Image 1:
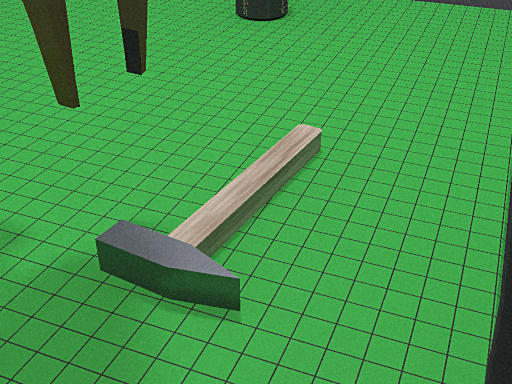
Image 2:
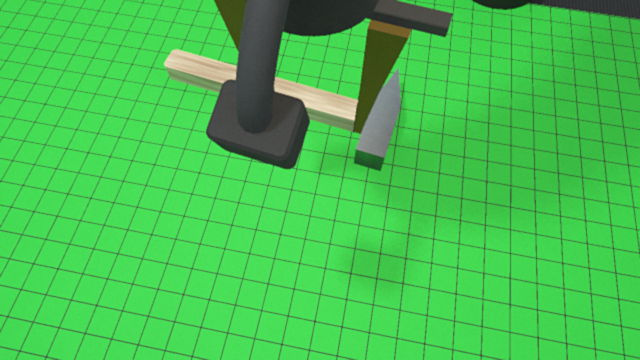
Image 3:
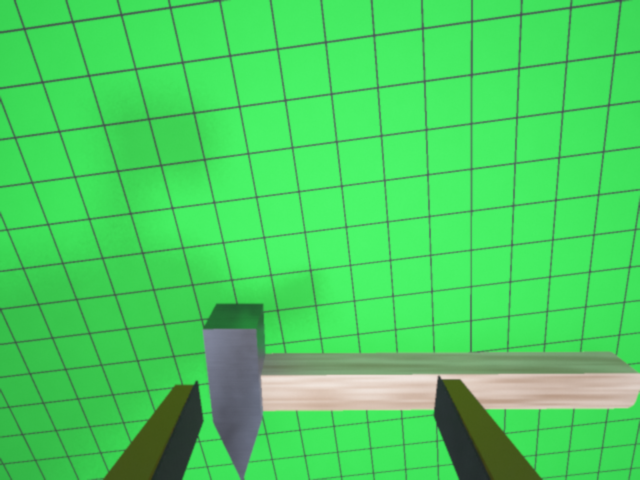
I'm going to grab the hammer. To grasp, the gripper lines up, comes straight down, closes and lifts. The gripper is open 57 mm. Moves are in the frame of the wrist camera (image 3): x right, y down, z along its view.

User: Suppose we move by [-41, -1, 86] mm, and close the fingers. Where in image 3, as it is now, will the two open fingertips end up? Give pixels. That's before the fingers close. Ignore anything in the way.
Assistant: [174, 318] and [294, 316]

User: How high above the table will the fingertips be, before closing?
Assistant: 14 mm

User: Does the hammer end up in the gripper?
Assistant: Yes
